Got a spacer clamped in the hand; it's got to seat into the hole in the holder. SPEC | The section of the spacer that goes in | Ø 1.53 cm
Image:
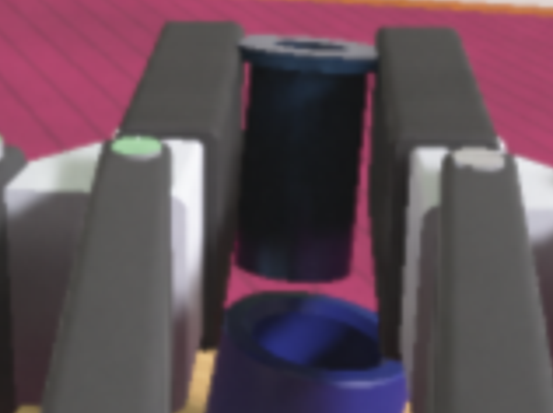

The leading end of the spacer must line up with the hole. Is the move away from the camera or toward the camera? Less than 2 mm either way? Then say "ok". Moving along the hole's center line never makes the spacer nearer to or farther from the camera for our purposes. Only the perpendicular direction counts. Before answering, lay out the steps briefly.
Lower end at [292, 266], hole at [319, 332]
Gap along the axis ≈ 4.8 mm
Pushed straight in, it lands at [285, 300]
Its miss has a component of 24.8 px away from the camera
Scale that way ≈ 3.33 px/mm
Offset = 24.8 / 3.33 = 7.4 mm
Answer: toward
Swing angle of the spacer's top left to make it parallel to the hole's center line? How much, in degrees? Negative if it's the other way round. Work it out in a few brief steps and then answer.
Lower end at [292, 266]
20 mm back along its center line: [305, 114]
If it were straight, that would be at [321, 121]
The difference has a component of 17.3 px left
At about 7.97 px/mm, that's 17.3 / 7.97 = 2.2 mm
Its top leans asin(2.2 / 20) = 6° that way, so its lower end points right
Answer: -6
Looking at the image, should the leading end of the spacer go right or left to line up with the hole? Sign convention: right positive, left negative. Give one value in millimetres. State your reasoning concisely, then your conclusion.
Lower end at [292, 266], hole at [319, 332]
Gap along the axis ≈ 4.8 mm
Pushed straight in, it lands at [285, 300]
Its miss has a component of 39.3 px left
Scale that way ≈ 7.89 px/mm
Offset = 39.3 / 7.89 = 5.0 mm
Answer: 5.0
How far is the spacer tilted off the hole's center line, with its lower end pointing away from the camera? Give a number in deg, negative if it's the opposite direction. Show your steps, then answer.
If it were straight, the spacer would be seen about 67° from end-on
It's seen about 74° from end-on
Its top leans 74 - 67 = 7° away from the camera, so its lower end points toward the camera
Answer: -7
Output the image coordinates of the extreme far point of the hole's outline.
[323, 305]
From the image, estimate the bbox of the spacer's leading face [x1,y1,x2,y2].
[234, 250, 351, 283]
